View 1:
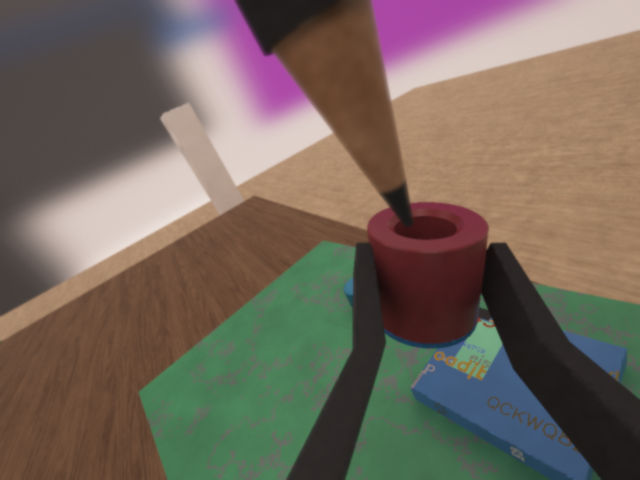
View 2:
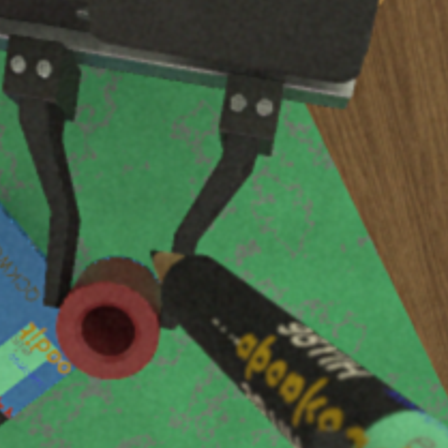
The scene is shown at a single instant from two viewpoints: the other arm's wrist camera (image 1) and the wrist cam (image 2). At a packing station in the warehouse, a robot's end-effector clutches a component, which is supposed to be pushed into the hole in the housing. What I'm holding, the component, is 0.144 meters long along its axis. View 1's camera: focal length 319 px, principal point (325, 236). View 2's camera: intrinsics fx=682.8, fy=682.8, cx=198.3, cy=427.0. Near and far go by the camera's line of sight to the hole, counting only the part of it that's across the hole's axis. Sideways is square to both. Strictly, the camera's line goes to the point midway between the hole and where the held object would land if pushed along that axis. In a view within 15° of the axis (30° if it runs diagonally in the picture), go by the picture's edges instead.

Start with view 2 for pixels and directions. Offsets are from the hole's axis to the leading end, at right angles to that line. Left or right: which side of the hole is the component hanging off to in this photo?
right
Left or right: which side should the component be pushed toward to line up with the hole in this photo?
left
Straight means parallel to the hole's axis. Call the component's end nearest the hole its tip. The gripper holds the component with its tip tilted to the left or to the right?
The tip is tilted to the left.
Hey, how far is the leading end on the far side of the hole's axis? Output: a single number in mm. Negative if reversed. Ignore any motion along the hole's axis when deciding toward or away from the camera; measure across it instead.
-33.3
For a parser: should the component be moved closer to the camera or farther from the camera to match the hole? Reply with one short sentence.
It should be moved farther from the camera.
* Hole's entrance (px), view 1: (424, 222)
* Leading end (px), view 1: (409, 224)
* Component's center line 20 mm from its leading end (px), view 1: (362, 119)
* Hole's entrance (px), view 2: (107, 333)
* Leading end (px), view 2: (152, 252)
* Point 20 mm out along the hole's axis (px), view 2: (98, 357)
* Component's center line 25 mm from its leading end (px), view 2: (182, 278)
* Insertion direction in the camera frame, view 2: [0.01, -0.48, 0.88]
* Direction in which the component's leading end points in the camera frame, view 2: [-0.35, -0.47, 0.81]
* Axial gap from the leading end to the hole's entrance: 15.3 mm
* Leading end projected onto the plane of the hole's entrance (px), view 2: (156, 239)
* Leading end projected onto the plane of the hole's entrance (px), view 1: (409, 293)
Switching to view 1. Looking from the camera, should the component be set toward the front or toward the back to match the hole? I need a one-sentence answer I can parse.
It should be set toward the back.
